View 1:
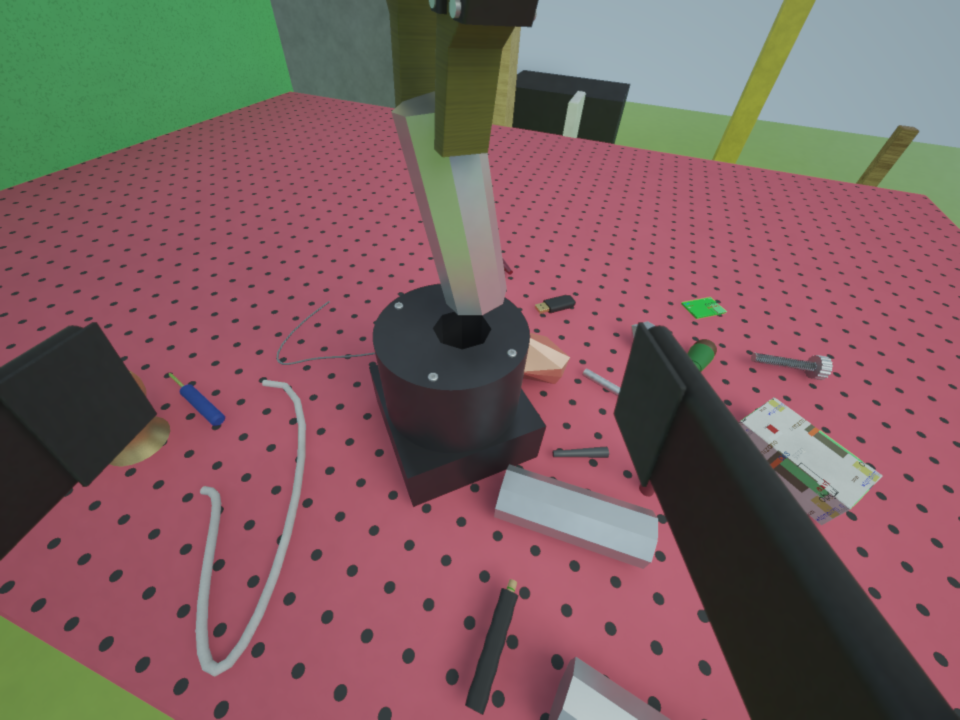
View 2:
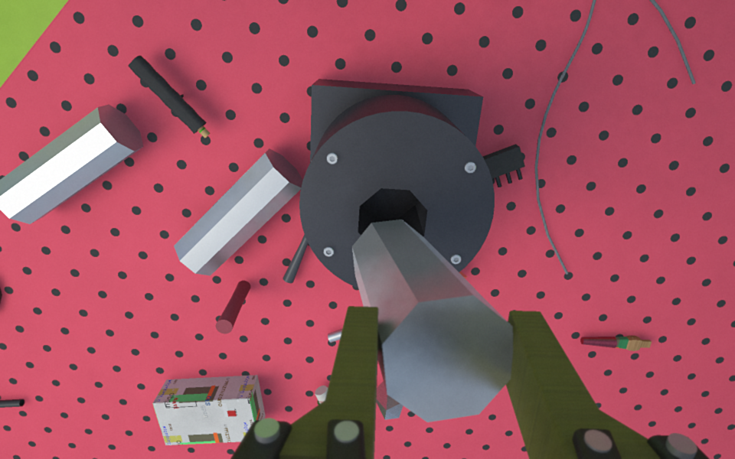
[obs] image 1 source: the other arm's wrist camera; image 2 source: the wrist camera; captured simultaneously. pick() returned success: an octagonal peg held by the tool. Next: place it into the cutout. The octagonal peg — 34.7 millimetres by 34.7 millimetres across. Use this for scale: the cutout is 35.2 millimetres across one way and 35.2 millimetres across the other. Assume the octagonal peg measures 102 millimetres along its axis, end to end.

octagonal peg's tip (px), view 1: (476, 296)
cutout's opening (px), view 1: (462, 328)
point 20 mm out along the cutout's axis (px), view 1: (462, 304)
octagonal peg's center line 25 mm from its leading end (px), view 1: (468, 260)
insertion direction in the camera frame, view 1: [-0.04, 0.68, 0.73]
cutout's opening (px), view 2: (392, 221)
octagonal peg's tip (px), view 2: (389, 256)
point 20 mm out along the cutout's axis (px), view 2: (394, 236)
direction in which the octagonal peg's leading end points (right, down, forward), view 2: [-0.11, -0.21, 0.97]
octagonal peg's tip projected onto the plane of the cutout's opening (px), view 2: (387, 235)
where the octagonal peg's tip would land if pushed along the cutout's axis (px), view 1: (475, 327)
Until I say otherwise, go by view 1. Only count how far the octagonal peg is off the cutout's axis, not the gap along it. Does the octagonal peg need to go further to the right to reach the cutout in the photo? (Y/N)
N
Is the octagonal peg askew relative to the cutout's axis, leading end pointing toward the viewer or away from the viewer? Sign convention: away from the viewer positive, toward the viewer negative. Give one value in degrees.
-1
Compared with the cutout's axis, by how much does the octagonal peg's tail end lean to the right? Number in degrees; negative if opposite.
-12
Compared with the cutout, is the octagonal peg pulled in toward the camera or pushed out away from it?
Pushed out
